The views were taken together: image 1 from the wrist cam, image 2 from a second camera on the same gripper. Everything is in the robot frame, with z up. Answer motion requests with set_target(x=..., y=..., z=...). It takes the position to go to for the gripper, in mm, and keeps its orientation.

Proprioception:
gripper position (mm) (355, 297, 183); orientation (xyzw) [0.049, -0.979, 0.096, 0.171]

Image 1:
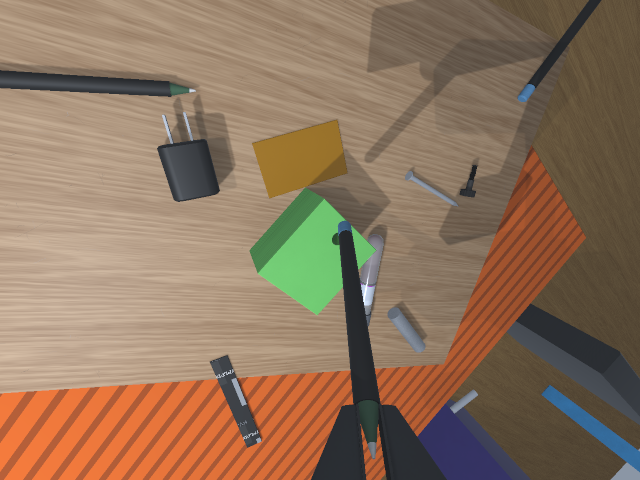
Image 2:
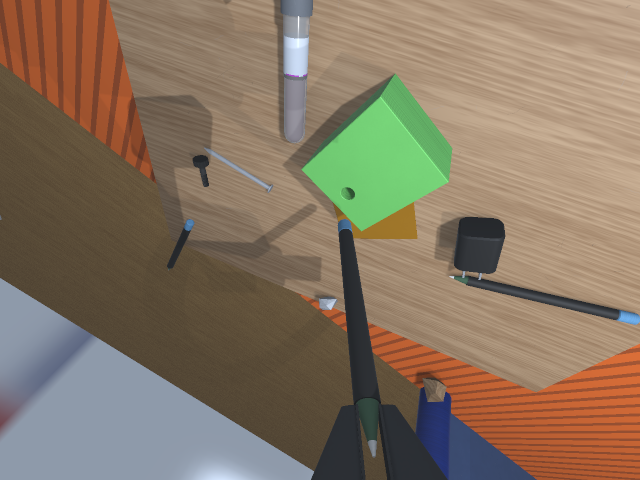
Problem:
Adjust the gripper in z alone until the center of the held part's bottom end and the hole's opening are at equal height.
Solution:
set_target(x=355, y=297, z=168)
